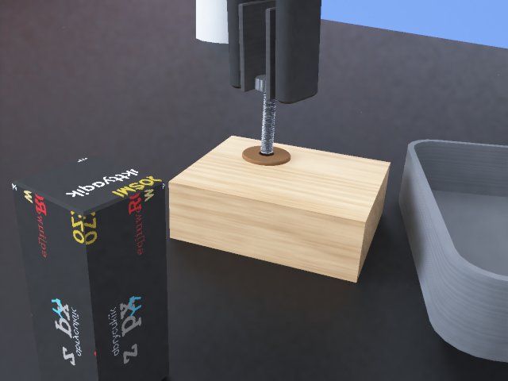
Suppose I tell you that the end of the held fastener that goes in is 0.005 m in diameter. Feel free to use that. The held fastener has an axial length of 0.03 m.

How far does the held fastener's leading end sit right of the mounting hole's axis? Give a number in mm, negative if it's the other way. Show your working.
Leading end at x=266, y=152, mounting hole at x=266, y=153
Gap along the axis ≈ 0.1 mm
Pushed straight in, it lands at x=266, y=152
Its miss has a component of 0.1 px right
Scale that way ≈ 2.49 px/mm
Offset = 0.1 / 2.49 = 0.0 mm
=> 0.0
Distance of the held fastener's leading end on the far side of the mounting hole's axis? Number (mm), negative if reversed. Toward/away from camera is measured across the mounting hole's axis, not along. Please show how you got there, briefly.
Leading end at x=266, y=152, mounting hole at x=266, y=153
Gap along the axis ≈ 0.1 mm
Pushed straight in, it lands at x=266, y=152
Its miss has a component of 1.1 px away from the camera
Scale that way ≈ 0.87 px/mm
Offset = 1.1 / 0.87 = 1.3 mm
=> 1.3
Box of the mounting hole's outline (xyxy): [258, 150, 274, 156]
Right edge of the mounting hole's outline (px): x=274, y=153
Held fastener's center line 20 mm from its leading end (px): x=269, y=103
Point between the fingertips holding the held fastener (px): x=272, y=90
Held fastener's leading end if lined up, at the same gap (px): x=266, y=153
